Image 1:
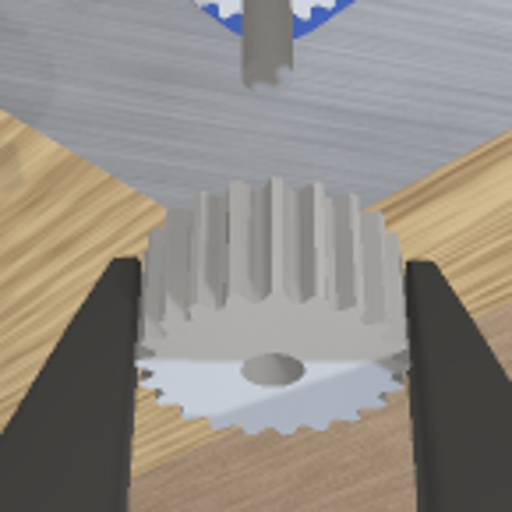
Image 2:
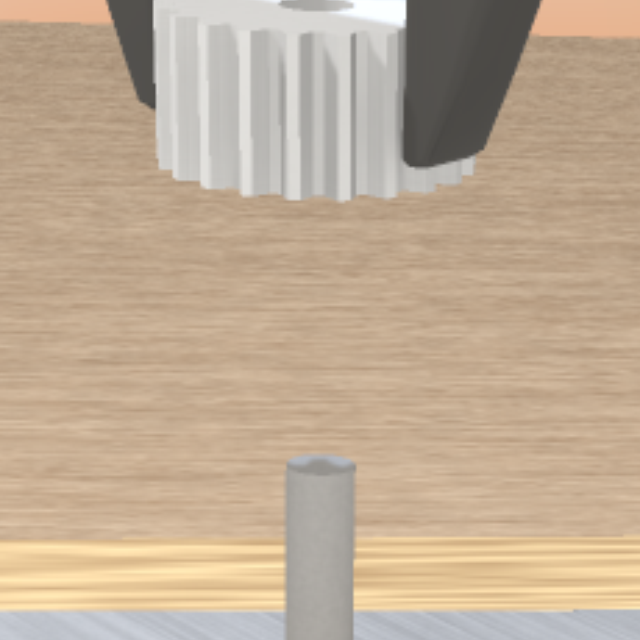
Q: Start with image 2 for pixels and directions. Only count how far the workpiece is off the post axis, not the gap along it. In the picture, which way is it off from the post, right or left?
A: left
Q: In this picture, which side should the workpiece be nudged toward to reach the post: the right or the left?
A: It should be nudged toward the right.
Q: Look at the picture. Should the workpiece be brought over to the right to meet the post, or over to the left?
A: right
